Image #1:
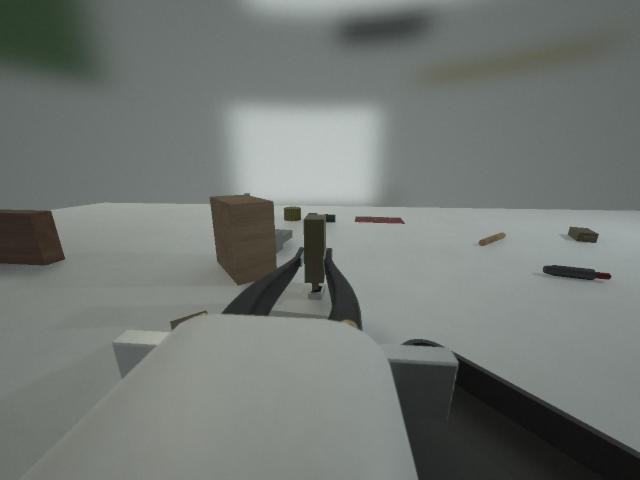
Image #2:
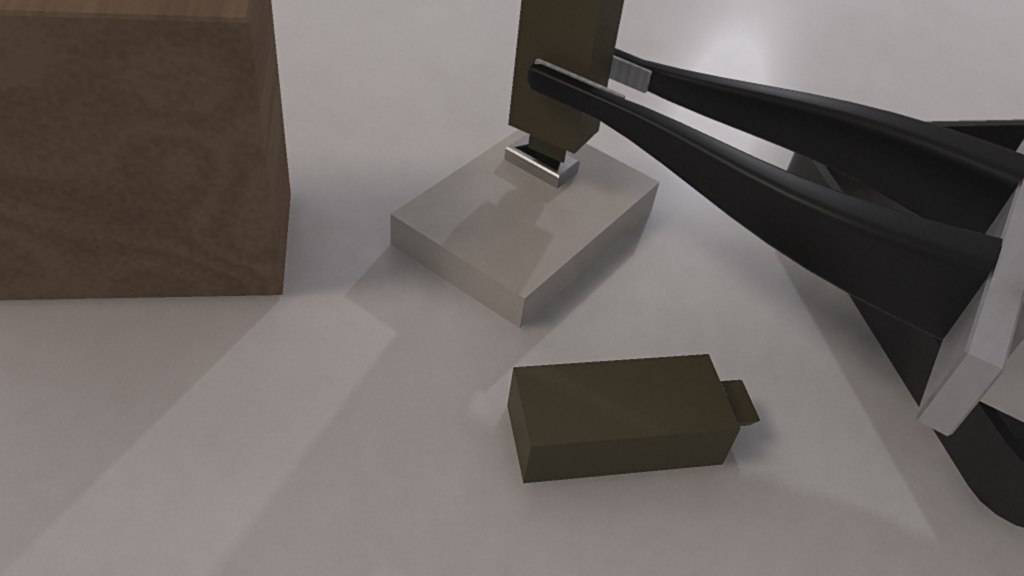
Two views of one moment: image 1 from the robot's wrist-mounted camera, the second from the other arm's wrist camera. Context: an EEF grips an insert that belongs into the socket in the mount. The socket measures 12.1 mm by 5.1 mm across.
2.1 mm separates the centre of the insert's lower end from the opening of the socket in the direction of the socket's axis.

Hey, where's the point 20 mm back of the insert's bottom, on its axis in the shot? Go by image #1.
(315, 258)
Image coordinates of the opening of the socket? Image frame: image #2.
(542, 153)
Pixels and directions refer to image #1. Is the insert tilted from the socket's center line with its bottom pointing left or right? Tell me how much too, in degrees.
0.1° right
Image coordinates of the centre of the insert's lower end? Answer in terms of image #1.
(315, 287)
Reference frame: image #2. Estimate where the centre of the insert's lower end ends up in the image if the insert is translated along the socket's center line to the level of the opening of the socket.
(548, 158)
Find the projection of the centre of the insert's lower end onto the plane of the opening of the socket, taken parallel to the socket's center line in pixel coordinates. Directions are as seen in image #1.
(315, 290)
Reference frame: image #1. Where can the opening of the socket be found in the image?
(317, 288)
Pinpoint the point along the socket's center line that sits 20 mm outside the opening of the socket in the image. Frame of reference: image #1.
(317, 260)
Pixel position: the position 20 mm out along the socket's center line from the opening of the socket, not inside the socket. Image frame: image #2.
(554, 83)
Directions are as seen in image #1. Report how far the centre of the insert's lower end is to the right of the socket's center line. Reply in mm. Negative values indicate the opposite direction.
-1
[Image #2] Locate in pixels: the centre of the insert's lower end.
(550, 151)
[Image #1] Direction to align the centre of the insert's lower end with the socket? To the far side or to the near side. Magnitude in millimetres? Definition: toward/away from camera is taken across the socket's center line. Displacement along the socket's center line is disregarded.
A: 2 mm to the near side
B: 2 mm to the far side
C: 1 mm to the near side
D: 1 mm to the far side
B
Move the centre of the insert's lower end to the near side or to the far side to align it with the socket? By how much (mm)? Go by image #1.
2 mm to the far side
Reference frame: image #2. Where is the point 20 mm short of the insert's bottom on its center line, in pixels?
(560, 79)
